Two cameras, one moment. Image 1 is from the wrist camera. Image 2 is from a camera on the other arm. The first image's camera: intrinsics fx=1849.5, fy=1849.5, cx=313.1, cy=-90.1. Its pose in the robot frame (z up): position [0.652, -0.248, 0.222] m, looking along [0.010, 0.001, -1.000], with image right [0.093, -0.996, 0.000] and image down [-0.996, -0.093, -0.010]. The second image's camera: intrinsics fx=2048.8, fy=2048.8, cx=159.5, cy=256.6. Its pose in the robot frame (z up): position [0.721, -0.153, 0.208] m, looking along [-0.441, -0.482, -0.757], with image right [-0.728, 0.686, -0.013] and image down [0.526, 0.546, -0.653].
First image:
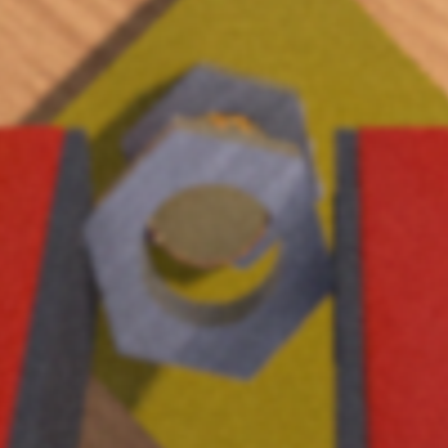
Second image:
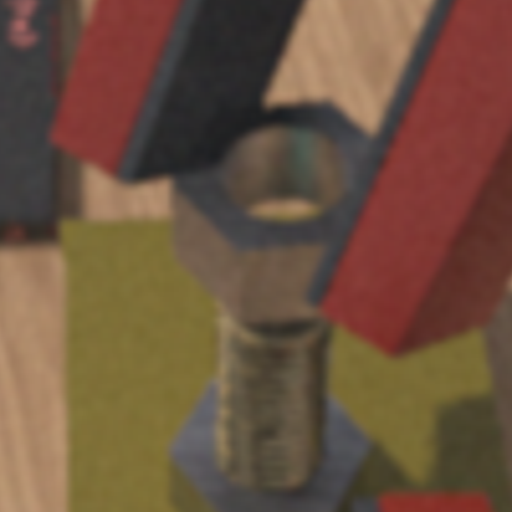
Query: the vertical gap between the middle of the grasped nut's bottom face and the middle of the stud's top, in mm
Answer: 6
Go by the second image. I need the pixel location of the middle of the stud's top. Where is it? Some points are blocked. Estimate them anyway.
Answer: [277, 297]
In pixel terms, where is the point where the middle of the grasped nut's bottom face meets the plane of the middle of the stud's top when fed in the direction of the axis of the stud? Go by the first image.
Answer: [215, 225]
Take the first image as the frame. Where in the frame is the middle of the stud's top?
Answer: [208, 204]
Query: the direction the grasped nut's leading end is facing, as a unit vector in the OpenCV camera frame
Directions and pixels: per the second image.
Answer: [0.05, 0.68, 0.73]
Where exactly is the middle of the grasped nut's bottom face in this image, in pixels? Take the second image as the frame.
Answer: [286, 246]
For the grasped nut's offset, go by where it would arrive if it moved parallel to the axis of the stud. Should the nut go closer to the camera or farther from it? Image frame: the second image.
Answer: Closer
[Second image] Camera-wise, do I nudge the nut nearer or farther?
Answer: nearer
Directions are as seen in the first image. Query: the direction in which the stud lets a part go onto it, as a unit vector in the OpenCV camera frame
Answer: [0.00, 0.01, 1.00]
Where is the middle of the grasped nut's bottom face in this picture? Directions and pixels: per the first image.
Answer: [211, 234]
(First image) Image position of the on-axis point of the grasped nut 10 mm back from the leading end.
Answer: [211, 254]
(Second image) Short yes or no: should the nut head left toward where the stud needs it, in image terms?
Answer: Yes
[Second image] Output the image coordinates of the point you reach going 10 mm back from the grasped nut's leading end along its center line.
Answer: [285, 174]
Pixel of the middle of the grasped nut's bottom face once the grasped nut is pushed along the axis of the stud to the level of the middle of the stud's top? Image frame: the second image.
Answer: [284, 282]
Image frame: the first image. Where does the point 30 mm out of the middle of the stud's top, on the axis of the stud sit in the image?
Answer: [185, 263]
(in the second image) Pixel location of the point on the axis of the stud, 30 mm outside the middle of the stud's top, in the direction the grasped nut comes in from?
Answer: [287, 80]
